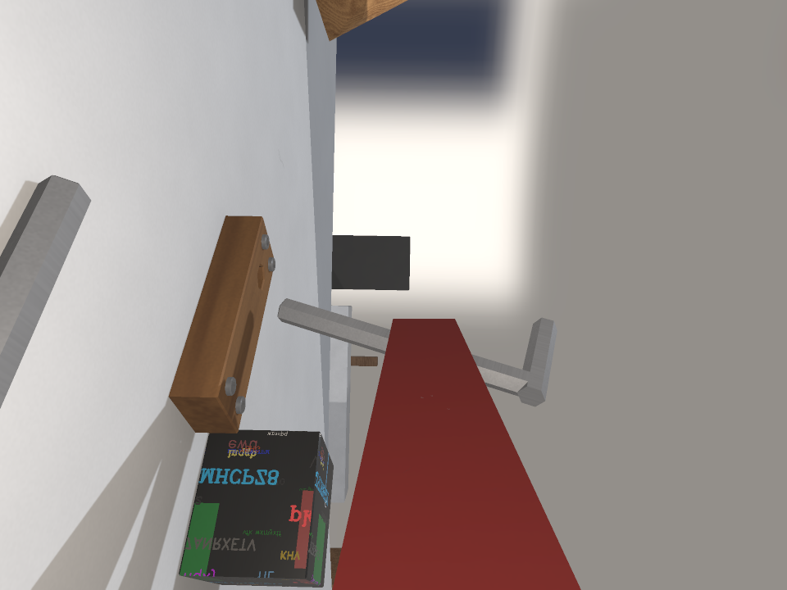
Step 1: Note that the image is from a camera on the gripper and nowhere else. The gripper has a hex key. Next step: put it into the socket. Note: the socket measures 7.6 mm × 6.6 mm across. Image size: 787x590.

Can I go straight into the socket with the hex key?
Not yet. Swing the hex key's rear end 15° toward the top of the picture and 13° to the far side, pivoting on its leading end. Turn it 15° counterclockwise, as seen from its rear end. Move the hex key 9.1 mm toward the top of the picture and 7.2 mm to the far side. Then push it straight in.
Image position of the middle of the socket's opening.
[261, 277]
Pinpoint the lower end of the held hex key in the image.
[282, 309]
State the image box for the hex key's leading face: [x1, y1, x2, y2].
[277, 299, 287, 319]
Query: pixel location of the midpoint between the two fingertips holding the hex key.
[422, 341]
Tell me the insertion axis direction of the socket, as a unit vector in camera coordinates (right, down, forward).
[-1.00, -0.02, 0.01]
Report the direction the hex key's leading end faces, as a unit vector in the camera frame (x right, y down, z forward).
[-0.94, -0.27, 0.22]
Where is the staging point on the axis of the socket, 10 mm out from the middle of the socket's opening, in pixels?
[295, 277]
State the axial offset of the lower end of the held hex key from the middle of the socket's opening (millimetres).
8.1
